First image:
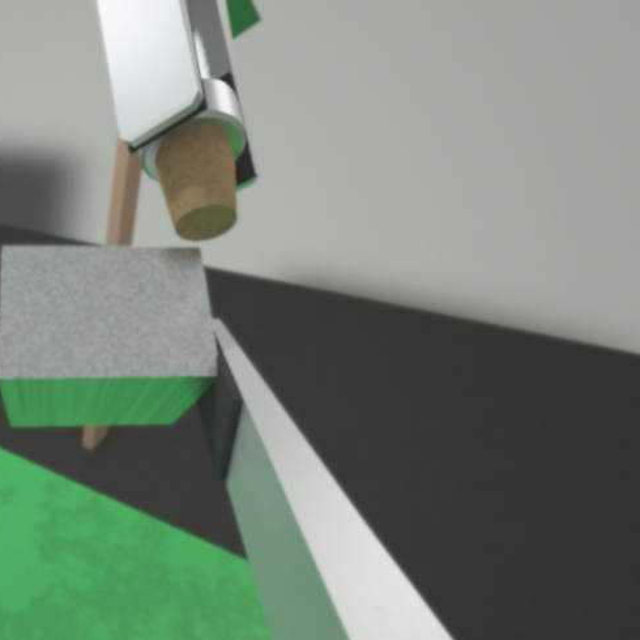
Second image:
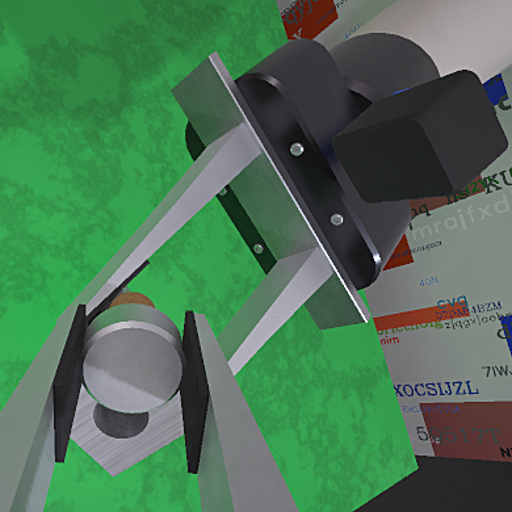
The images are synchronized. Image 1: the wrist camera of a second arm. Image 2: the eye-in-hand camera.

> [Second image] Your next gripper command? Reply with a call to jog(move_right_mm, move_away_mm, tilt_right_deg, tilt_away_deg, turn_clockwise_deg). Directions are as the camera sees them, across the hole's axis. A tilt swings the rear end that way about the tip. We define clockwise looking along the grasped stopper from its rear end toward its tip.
jog(-1.2, 35.0, -1, 0, 0)
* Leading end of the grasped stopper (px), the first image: (205, 224)
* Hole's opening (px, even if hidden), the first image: (79, 291)
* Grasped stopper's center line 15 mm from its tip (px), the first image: (194, 166)
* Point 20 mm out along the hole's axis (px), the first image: (76, 225)
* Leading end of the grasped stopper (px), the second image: (132, 313)
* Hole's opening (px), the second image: (120, 416)
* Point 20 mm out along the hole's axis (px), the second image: (117, 462)
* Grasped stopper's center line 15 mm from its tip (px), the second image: (132, 340)
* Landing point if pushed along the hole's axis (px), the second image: (132, 310)
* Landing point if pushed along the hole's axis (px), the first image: (207, 232)

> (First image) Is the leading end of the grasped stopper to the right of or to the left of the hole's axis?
Right
